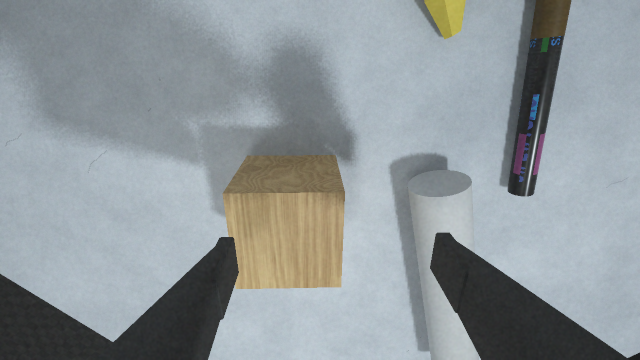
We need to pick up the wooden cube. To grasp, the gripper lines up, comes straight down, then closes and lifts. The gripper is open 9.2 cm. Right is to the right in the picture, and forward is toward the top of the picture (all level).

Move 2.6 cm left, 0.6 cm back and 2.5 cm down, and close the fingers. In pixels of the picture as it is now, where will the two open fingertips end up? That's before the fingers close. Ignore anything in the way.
(201, 236) and (367, 232)

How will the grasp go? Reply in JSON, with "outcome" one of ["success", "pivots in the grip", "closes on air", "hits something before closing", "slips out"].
{"outcome": "success"}
